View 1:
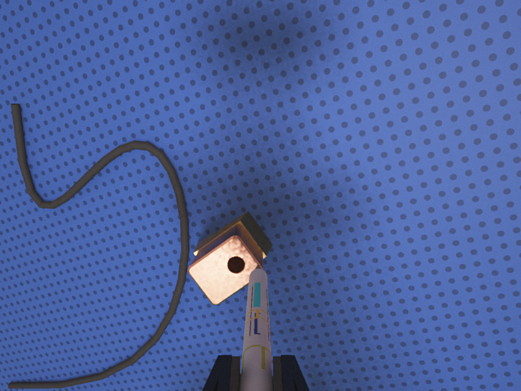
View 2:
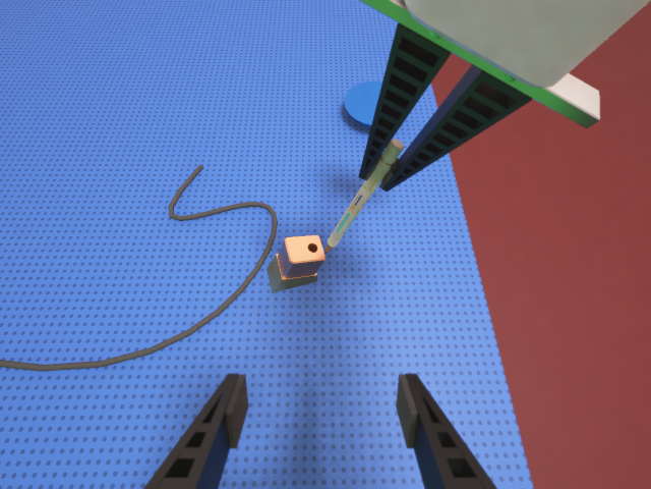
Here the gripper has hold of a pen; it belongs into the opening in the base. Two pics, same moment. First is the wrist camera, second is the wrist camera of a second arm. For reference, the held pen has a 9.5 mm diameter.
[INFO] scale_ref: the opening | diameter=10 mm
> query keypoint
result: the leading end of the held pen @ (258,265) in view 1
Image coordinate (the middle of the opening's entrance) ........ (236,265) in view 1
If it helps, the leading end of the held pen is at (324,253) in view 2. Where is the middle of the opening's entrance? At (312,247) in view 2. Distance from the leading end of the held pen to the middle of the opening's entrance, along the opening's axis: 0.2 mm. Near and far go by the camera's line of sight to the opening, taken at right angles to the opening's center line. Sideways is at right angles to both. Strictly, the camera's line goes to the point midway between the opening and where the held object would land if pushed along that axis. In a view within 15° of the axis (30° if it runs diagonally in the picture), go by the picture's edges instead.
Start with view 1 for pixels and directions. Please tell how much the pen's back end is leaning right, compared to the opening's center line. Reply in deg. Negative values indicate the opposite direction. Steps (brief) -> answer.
Leading end at (258,265)
50 mm back along its center line: (257,298)
If it were straight, that would be at (257,298)
The difference has a component of 0.1 px right
At about 2.21 px/mm, that's 0.1 / 2.21 = 0.0 mm
Its back end leans asin(0.0 / 50) = 0° that way
Answer: 0
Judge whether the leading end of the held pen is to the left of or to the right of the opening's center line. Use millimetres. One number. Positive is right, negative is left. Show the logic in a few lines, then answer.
Leading end at (258,265), opening at (236,265)
Gap along the axis ≈ 0.2 mm
Pushed straight in, it lands at (258,265)
Its miss has a component of 22.2 px right
Scale that way ≈ 1.72 px/mm
Offset = 22.2 / 1.72 = 12.9 mm
Answer: 12.9
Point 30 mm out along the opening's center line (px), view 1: (232,283)
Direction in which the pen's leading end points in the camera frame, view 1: [0.00, -0.13, 0.99]
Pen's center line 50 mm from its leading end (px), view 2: (343,224)
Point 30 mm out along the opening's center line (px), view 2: (322,231)
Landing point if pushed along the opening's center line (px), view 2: (324,253)
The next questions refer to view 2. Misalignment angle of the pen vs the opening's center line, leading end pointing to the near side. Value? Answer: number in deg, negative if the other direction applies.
0
